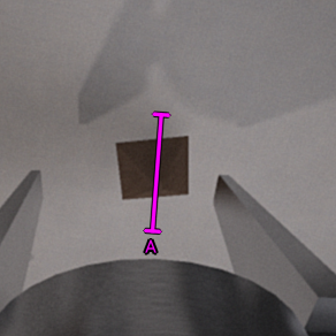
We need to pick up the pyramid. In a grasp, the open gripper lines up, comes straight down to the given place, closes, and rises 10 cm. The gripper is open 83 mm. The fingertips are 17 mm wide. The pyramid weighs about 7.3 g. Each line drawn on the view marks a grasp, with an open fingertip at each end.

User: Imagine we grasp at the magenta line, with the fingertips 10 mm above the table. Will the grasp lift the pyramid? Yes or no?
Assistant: No
